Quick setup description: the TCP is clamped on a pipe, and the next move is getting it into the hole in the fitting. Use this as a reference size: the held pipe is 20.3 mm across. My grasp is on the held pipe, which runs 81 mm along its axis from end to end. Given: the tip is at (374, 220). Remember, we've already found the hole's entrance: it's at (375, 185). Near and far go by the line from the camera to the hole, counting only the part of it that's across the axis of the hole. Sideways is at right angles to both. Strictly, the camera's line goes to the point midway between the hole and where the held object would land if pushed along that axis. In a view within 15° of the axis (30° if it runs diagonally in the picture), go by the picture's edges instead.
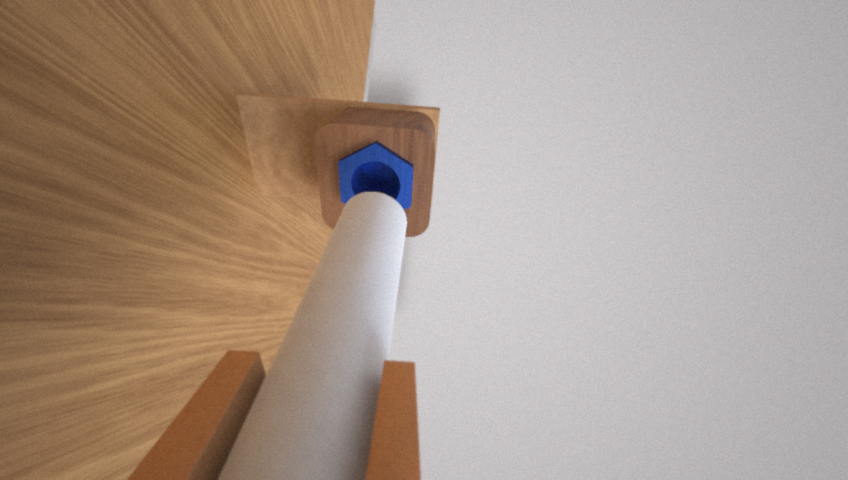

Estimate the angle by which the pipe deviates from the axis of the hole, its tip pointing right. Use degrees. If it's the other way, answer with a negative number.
-1

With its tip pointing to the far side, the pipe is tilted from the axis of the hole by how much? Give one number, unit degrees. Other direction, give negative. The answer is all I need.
-3

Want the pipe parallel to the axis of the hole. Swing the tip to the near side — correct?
No

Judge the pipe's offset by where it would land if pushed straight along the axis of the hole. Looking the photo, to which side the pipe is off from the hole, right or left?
Right

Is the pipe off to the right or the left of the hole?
It's off to the right.

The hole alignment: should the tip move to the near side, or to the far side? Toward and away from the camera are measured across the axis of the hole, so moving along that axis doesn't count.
Far side

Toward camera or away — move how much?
5 mm away from the camera.
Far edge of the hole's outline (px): (368, 205)
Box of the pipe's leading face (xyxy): [342, 191, 406, 246]
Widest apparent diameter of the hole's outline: 50 px
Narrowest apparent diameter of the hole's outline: 45 px
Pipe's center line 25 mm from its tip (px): (359, 273)
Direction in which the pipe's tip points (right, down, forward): [0.03, -0.57, 0.82]
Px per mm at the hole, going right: 2.4
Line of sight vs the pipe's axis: 33°
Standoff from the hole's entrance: 38 mm
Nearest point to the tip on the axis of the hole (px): (357, 230)
